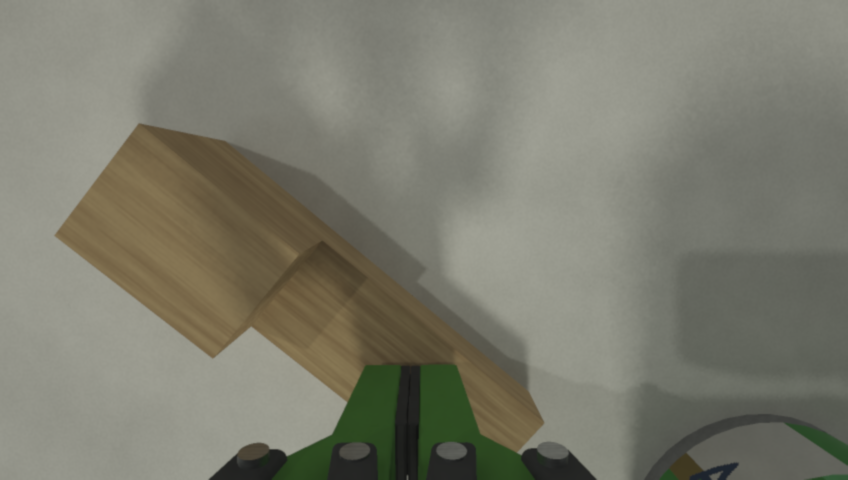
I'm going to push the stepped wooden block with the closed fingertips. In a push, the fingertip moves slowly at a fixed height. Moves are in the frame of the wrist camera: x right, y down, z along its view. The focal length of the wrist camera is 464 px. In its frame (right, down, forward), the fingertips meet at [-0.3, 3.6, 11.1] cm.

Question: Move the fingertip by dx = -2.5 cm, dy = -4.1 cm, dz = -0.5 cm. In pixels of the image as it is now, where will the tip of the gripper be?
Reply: [300, 218]

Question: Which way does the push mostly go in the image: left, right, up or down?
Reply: up

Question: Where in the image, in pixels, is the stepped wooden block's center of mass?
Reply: [309, 296]

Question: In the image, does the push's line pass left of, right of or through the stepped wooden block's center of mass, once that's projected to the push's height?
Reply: Right of it

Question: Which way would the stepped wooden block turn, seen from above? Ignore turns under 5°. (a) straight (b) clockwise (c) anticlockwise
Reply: c
